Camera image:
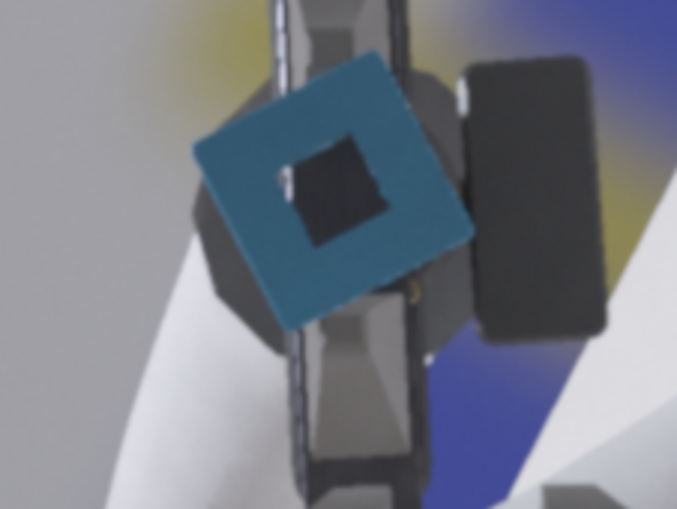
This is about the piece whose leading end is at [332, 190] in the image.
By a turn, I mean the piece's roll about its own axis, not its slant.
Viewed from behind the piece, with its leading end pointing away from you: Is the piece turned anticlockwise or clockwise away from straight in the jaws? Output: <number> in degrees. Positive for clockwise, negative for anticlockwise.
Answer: +25

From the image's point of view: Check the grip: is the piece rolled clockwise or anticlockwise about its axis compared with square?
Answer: anticlockwise

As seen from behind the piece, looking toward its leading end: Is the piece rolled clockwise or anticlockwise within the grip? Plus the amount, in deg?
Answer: 25 degrees clockwise

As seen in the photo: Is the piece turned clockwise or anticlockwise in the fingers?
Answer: anticlockwise
